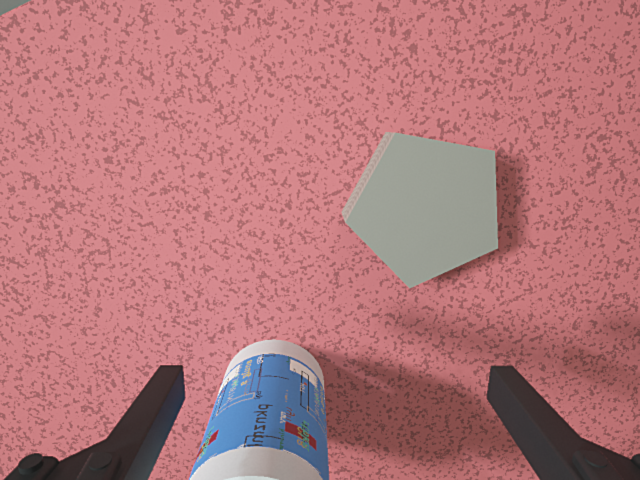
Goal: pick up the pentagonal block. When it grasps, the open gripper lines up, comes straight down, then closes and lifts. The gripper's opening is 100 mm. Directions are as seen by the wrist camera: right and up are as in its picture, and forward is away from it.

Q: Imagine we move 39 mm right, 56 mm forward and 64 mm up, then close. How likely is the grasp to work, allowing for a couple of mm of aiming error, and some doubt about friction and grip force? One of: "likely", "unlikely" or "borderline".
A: likely

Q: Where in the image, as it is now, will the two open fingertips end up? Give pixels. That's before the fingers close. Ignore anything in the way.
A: [308, 201] and [523, 204]

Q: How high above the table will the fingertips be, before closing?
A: 20 mm
